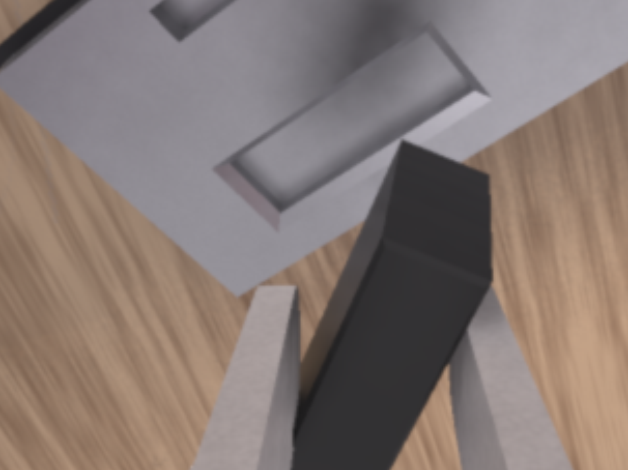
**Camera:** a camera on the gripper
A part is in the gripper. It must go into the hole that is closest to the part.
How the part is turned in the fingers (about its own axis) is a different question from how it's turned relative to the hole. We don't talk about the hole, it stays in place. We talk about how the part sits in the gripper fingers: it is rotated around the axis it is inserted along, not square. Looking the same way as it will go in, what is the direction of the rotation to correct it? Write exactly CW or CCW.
CCW

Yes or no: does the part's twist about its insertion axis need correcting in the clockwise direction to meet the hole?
Yes

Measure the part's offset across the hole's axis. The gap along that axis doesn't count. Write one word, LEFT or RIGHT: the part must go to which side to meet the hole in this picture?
LEFT

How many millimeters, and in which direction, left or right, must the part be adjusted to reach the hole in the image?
6.1 mm, left

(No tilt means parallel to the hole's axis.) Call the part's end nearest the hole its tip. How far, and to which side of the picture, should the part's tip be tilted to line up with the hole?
7° to the left

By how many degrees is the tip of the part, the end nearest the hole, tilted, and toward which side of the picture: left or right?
7° to the right

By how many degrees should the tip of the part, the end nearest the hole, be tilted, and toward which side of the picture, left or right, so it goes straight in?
7° to the left

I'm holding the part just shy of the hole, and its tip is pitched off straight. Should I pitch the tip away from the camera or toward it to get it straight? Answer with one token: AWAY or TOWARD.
TOWARD

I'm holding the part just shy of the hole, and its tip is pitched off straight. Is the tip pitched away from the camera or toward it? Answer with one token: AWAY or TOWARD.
AWAY

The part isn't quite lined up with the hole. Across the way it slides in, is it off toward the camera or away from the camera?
away
